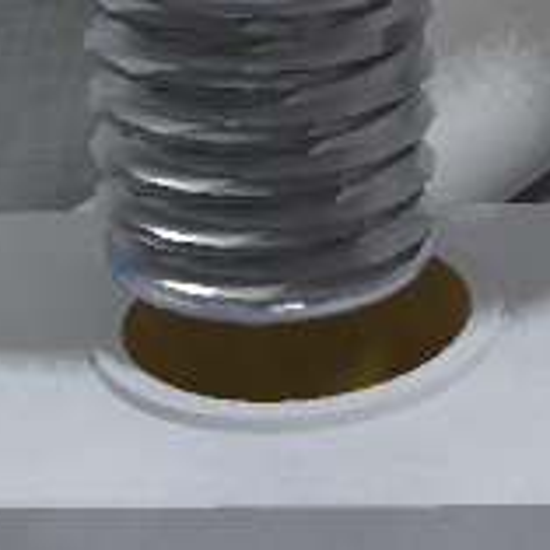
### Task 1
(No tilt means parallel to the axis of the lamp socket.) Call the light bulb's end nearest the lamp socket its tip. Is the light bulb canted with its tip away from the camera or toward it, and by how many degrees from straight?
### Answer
Tip toward the camera, 3°
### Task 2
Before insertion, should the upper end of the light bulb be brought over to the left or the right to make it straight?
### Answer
left
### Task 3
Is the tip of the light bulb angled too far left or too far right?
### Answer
Too far left
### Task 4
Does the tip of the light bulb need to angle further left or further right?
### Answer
Further right
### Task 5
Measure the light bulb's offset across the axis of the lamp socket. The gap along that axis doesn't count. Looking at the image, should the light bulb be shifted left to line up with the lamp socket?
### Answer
No
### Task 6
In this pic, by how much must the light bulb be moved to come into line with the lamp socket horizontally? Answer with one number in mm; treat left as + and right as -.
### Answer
-1.6 mm
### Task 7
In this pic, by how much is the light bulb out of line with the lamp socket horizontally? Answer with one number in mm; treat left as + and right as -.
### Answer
+1.6 mm
